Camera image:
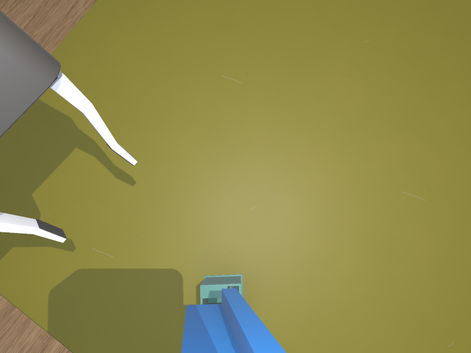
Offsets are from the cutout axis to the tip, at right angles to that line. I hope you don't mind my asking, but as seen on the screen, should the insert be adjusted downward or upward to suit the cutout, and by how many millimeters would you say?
Downward, 13.3 mm

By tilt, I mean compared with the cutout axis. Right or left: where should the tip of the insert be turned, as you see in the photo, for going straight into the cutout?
right

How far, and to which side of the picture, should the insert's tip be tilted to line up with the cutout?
8° to the right

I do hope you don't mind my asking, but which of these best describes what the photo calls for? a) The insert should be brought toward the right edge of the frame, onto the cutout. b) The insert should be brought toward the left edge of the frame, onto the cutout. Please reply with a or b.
a

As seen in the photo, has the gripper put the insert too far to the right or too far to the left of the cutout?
It has put it too far to the left.
